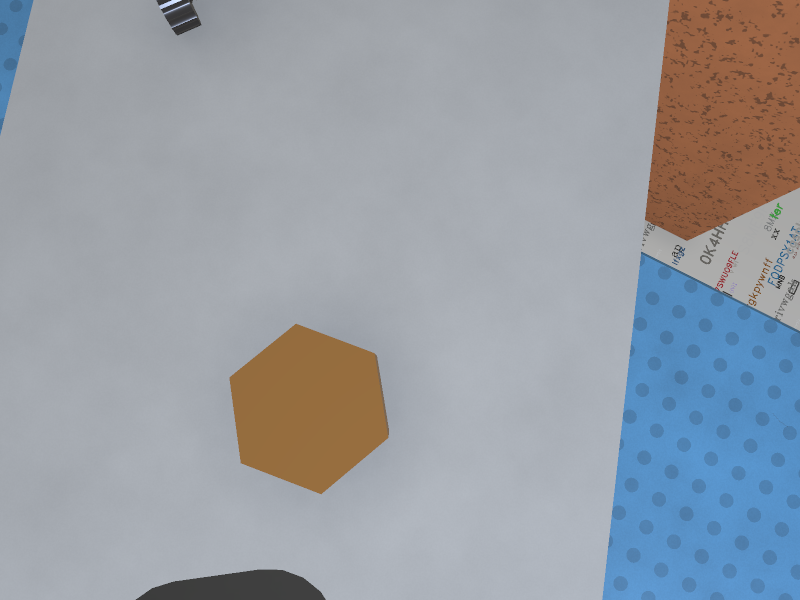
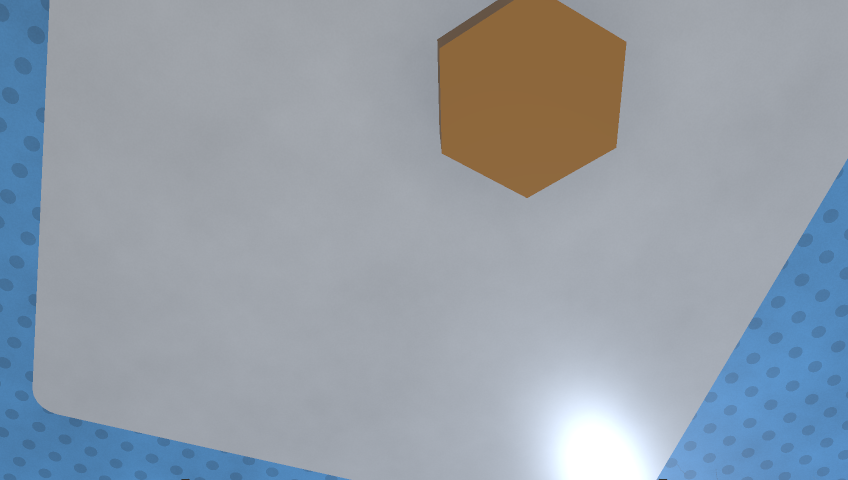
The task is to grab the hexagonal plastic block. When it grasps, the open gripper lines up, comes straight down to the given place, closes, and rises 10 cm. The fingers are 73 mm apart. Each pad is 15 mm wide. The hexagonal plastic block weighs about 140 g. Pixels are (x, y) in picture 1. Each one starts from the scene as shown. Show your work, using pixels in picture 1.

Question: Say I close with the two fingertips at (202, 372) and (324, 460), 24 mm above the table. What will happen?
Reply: Way in: a finger hits the hexagonal plastic block at (330, 452).
Answer: A finger hits the hexagonal plastic block on the way in.

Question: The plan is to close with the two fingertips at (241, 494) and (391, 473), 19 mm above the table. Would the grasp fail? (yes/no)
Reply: Way in: clear.
The fingers overlap it by 20 mm from their tips.
They meet a corner or a slope.
That's too steep for friction to hold.
Answer: yes
